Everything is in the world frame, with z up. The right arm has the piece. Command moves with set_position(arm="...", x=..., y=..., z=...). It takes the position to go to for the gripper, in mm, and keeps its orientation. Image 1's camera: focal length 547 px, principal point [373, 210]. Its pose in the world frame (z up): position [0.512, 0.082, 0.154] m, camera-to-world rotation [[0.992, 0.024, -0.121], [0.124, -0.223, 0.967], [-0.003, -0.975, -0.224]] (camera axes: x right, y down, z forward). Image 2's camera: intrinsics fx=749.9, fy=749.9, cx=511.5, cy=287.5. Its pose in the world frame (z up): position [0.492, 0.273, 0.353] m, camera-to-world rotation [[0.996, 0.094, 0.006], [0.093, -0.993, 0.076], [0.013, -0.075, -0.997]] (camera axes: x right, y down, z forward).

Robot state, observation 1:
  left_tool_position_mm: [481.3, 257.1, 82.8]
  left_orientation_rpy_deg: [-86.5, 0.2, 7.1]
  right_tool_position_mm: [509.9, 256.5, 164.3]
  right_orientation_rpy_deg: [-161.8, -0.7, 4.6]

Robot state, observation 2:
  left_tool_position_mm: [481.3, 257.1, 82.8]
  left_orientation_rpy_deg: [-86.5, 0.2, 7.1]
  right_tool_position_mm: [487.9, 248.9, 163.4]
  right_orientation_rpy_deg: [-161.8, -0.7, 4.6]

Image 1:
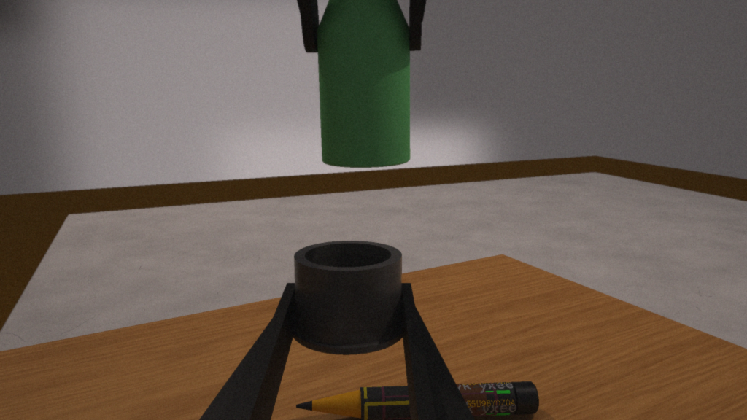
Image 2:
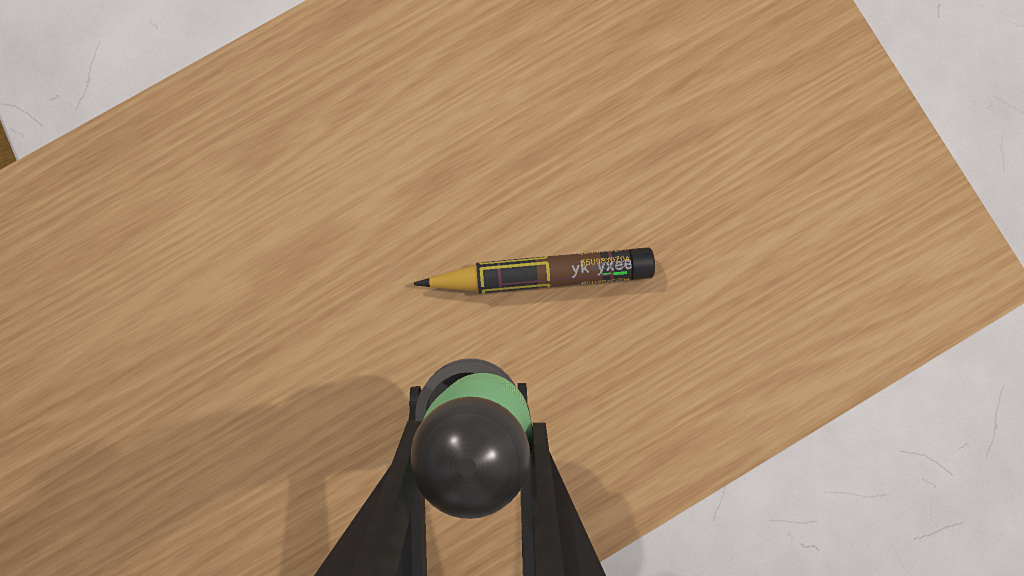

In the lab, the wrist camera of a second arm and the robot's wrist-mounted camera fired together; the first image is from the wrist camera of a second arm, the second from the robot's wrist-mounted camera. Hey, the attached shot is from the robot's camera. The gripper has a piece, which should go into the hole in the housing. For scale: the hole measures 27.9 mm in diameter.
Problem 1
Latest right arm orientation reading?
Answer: [-161.8, -0.7, 4.6]
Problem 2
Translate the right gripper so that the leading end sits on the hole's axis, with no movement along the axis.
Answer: set_position(arm="right", x=482.1, y=247.9, z=163.4)
